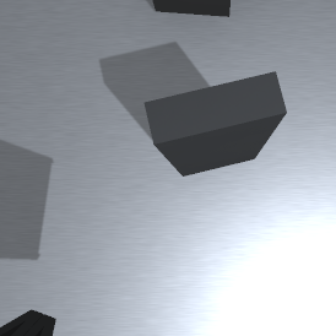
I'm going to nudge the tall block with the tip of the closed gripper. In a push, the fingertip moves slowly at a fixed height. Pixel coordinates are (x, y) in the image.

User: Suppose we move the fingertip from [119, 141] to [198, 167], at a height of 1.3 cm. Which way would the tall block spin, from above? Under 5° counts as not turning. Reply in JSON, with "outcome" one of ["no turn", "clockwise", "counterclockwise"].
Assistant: {"outcome": "counterclockwise"}
